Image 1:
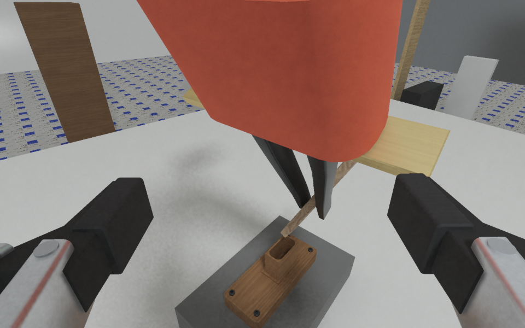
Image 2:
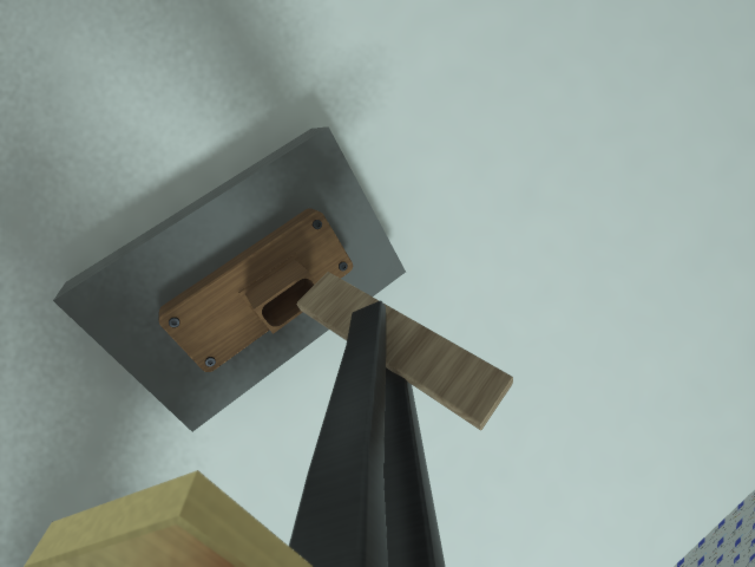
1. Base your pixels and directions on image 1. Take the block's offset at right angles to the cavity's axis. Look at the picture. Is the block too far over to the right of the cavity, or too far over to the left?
right

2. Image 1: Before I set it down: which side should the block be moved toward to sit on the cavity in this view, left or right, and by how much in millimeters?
Left, 3 millimeters

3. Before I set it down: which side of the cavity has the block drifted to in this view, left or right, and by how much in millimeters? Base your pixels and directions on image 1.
Right, 3 millimeters

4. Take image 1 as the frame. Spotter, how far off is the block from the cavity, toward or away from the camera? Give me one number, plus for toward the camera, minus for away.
-10 mm

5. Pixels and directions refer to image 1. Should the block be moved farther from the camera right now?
No

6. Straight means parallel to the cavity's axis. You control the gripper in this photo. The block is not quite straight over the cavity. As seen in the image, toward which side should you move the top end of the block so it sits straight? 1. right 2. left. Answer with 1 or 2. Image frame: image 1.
2

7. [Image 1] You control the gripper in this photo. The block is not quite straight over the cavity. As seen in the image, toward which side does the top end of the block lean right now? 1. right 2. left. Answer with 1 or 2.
1

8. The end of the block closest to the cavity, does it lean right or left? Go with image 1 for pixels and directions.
It leans left.
